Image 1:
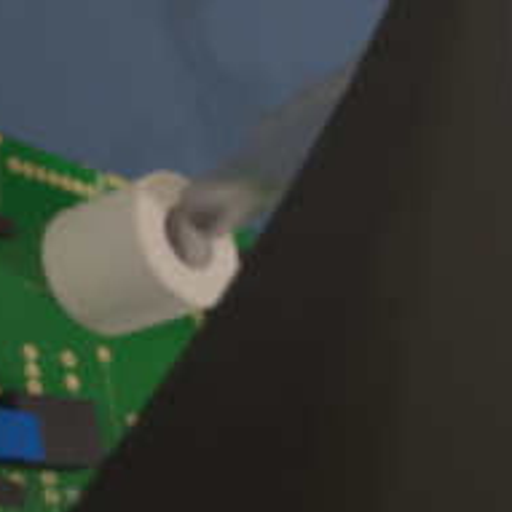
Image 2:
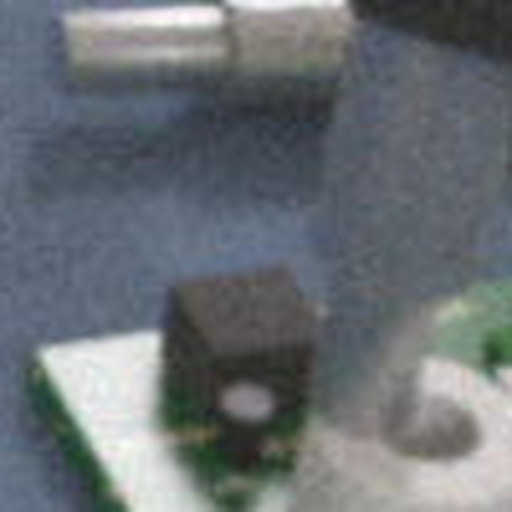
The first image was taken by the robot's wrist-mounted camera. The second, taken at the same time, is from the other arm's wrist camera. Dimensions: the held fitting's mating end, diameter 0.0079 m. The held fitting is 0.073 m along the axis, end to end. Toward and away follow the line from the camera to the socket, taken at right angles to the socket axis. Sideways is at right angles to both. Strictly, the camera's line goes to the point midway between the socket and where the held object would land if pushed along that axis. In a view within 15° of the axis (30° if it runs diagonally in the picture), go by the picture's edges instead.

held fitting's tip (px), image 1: [204, 210]
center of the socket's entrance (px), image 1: [189, 236]
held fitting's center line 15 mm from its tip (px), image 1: [291, 159]
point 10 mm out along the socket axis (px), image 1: [253, 211]
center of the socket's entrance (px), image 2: [426, 425]
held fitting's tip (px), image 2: [360, 402]
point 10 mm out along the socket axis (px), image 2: [453, 316]
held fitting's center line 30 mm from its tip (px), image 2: [433, 81]
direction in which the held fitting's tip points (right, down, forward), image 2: [-0.12, 0.79, 0.60]
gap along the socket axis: 1 mm
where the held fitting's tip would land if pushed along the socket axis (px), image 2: [359, 408]
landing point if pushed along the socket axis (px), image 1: [201, 211]

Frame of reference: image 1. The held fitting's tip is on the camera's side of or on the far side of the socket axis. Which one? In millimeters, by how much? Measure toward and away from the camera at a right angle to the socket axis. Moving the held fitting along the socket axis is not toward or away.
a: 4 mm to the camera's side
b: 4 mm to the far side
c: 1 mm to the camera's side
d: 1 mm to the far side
b

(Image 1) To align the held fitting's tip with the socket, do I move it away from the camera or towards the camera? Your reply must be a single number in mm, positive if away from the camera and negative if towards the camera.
-4

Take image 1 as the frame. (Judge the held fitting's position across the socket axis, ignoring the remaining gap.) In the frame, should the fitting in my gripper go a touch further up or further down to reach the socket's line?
down

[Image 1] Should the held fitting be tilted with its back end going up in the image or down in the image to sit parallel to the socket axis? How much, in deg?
down, 5 deg

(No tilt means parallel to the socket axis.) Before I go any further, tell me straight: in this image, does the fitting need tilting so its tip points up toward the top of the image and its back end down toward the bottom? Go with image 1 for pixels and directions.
Yes

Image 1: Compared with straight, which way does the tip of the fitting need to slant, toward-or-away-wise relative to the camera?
Toward the camera

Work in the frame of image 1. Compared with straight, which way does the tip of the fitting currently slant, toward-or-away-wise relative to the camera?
Away from the camera

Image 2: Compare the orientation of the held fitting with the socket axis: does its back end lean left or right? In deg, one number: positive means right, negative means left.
0

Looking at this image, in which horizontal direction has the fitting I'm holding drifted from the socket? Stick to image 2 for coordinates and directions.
To the left.

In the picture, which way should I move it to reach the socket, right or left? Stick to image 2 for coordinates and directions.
right
